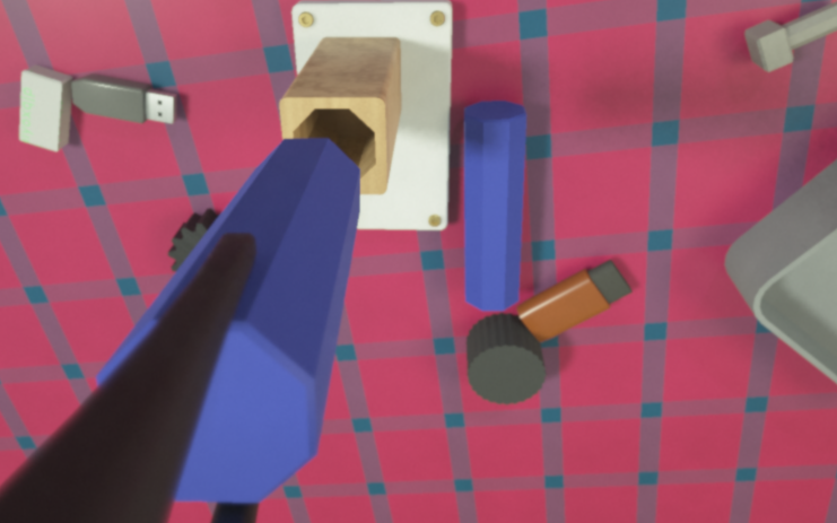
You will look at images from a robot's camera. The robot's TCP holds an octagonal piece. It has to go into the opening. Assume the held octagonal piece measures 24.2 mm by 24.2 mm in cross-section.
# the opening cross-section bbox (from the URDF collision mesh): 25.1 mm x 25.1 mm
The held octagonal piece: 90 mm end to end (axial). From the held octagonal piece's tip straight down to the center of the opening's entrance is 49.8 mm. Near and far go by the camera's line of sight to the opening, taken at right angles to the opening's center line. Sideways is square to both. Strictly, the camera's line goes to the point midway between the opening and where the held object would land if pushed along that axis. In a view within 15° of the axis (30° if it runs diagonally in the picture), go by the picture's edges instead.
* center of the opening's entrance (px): [334, 148]
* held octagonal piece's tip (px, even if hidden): [309, 188]
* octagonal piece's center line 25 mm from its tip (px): [293, 223]
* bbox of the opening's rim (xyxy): [293, 108, 375, 185]
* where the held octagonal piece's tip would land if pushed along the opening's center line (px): [338, 115]

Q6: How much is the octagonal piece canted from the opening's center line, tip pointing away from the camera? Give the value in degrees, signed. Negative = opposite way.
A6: 10

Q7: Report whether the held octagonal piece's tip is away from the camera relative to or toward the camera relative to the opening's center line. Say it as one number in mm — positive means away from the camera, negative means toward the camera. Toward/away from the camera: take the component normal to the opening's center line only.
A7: -10.2
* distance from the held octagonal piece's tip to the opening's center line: 10.4 mm
